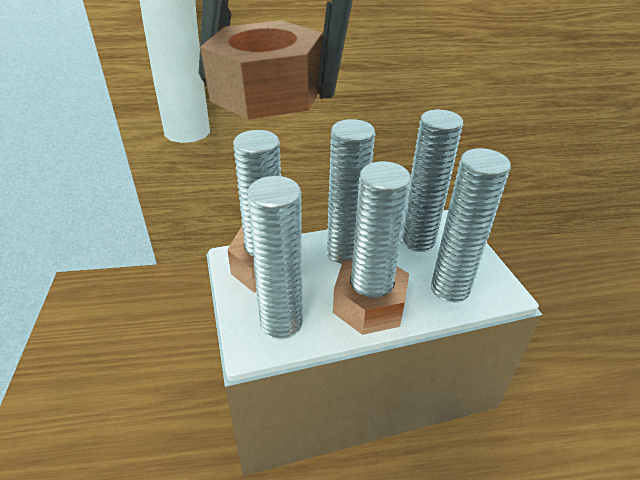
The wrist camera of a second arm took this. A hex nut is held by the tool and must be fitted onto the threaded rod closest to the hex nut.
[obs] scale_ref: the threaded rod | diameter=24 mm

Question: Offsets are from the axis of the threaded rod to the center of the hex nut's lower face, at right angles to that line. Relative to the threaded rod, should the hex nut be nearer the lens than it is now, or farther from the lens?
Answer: Nearer
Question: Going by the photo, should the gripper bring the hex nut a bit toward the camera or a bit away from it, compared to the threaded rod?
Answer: A bit toward the camera, 4.3 mm.
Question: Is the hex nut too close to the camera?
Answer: No.
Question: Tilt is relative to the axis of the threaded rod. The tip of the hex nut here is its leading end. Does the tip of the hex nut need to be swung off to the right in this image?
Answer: No.
